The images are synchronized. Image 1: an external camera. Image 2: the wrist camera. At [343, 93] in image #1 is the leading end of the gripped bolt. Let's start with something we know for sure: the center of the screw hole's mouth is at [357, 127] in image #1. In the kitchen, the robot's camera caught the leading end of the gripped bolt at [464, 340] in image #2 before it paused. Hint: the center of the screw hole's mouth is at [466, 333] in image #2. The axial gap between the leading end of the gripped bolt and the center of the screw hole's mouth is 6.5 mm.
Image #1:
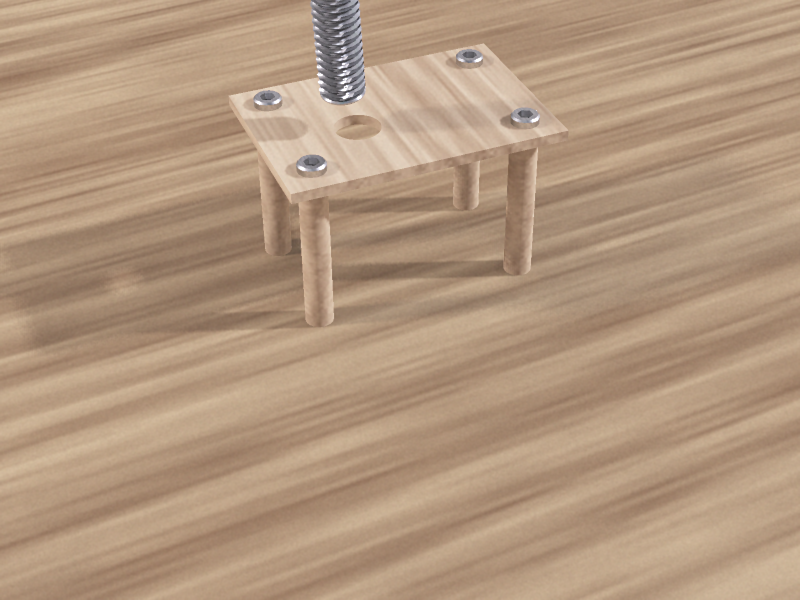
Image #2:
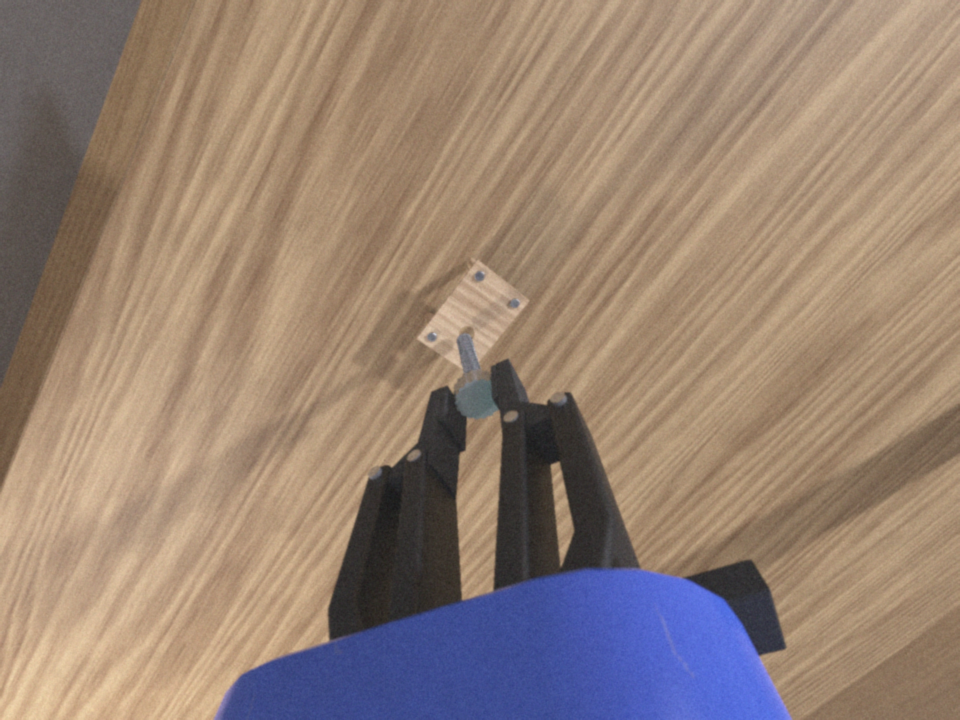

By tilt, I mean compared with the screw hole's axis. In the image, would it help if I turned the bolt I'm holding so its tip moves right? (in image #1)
No
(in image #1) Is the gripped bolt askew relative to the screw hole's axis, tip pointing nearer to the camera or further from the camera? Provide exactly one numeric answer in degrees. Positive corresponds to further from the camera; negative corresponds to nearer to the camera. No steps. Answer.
4
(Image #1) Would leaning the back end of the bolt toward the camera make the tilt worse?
Yes
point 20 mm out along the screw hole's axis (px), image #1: [354, 20]
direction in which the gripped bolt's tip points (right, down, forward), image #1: [0.05, 0.74, 0.67]
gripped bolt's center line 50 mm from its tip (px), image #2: [478, 397]
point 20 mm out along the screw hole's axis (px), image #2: [471, 348]
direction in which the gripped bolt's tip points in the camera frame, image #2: [-0.14, -0.49, 0.86]
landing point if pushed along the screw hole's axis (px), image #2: [462, 335]
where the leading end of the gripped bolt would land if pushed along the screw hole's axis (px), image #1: [344, 126]
